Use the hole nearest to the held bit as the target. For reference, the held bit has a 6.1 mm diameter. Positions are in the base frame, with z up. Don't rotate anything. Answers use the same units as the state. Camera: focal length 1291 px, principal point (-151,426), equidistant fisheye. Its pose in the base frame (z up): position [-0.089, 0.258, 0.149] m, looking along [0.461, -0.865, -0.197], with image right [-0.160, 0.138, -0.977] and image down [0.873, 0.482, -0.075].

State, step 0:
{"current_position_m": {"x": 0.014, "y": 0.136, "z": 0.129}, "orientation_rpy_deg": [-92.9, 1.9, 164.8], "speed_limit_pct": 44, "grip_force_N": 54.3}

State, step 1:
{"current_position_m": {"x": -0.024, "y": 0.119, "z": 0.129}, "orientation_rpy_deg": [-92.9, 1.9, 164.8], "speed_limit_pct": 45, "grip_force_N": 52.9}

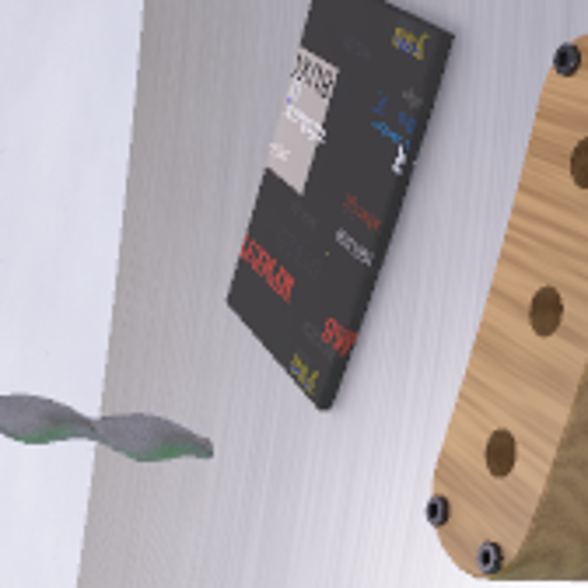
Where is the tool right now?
{"x": -0.024, "y": 0.119, "z": 0.129}
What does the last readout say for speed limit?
45%
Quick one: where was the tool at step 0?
{"x": 0.014, "y": 0.136, "z": 0.129}
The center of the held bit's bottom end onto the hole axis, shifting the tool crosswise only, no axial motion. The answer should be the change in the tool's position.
{"x": -0.002, "y": -0.002, "z": 0.000}
